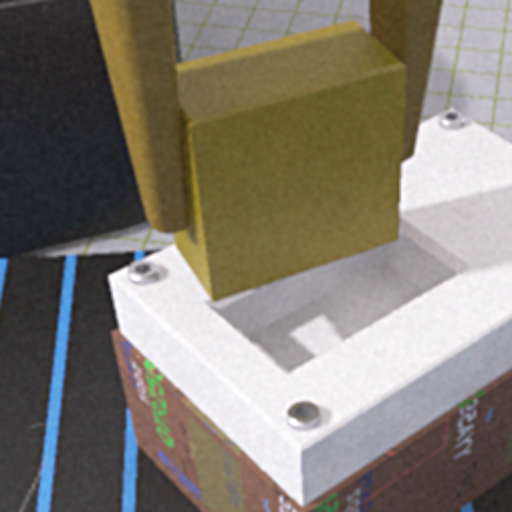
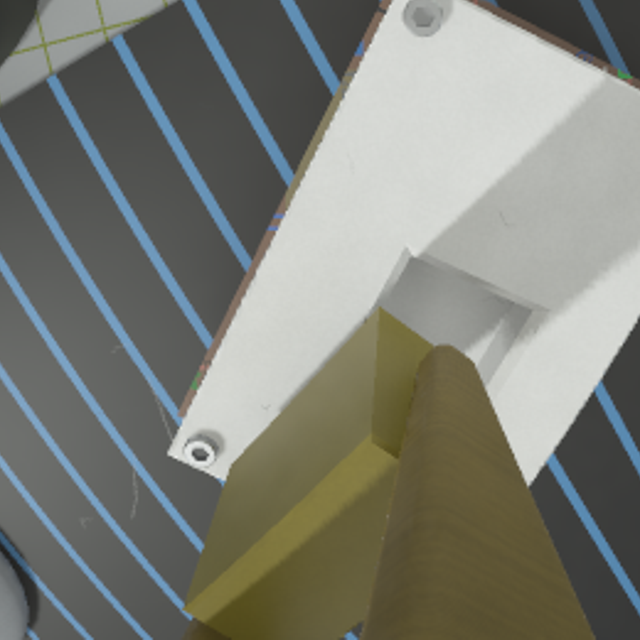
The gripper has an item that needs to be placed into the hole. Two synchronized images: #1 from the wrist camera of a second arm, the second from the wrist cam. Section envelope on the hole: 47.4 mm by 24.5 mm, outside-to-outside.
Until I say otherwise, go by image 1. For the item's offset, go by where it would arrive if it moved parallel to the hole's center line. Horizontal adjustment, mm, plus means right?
11.0 mm

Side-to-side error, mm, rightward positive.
-11.0 mm

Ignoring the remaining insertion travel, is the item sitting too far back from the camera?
Yes.

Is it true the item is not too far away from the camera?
No

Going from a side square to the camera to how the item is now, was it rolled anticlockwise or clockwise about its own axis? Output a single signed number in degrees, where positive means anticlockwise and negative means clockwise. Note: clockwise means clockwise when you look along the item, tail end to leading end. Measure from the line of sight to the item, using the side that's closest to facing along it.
24

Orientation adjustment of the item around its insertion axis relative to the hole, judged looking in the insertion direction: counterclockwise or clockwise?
counterclockwise

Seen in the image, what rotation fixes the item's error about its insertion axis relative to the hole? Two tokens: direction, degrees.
anticlockwise 13
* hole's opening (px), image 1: (340, 284)
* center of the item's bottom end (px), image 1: (288, 246)
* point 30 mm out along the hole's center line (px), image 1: (340, 166)
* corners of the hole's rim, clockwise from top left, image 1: (217, 303), (385, 214), (459, 266), (289, 365)
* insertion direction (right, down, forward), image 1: [-0.02, 0.67, 0.75]
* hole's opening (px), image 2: (412, 393)
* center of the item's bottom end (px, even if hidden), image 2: (346, 419)
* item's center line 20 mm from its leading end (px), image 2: (338, 483)
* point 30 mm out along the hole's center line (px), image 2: (414, 486)
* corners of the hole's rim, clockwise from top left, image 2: (411, 259), (534, 314), (412, 507), (297, 461)
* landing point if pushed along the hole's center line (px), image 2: (348, 399)
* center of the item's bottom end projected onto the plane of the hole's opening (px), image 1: (289, 274)

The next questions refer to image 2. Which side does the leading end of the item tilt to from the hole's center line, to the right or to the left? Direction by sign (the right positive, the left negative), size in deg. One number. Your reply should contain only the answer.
0

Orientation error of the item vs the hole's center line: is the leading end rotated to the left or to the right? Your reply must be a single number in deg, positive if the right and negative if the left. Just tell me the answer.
0

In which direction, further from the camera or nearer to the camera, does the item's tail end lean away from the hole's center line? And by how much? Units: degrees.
0 degrees
